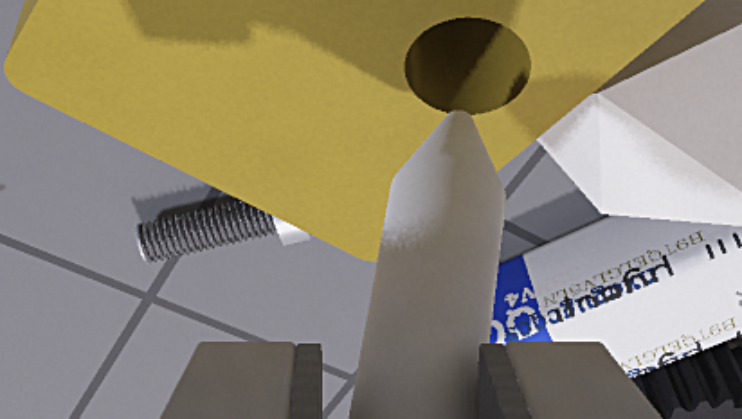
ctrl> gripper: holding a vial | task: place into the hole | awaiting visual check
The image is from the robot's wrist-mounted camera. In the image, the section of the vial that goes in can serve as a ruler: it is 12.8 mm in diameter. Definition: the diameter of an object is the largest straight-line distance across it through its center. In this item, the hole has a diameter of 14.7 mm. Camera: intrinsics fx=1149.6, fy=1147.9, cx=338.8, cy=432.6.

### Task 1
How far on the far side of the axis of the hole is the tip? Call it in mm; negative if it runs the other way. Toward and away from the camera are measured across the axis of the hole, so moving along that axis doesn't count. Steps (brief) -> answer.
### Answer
Tip at [459, 120], hole at [467, 68]
Gap along the axis ≈ 6.9 mm
Pushed straight in, it lands at [461, 77]
Its miss has a component of 9.4 px farther from the camera
Scale that way ≈ 6.58 px/mm
Offset = 9.4 / 6.58 = 1.4 mm
=> 1.4
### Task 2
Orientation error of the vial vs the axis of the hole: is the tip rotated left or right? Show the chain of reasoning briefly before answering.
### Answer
Tip at [459, 120]
30 mm back along its center line: [427, 334]
If it were straight, that would be at [449, 335]
The difference has a component of 22.7 px left
At about 9.83 px/mm, that's 22.7 / 9.83 = 2.3 mm
Its tail end leans asin(2.3 / 30) = 4° that way, so its tip points right
=> right
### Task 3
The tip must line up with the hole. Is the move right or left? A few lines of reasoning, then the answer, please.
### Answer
Tip at [459, 120], hole at [467, 68]
Gap along the axis ≈ 6.9 mm
Pushed straight in, it lands at [461, 77]
Its miss has a component of 5.9 px left
Scale that way ≈ 8.57 px/mm
Offset = 5.9 / 8.57 = 0.7 mm
=> right
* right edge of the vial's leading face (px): [473, 121]
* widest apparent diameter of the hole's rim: 127 px
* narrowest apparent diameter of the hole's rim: 97 px
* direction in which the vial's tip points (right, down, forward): [0.16, -0.86, 0.48]
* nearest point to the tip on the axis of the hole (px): [465, 111]
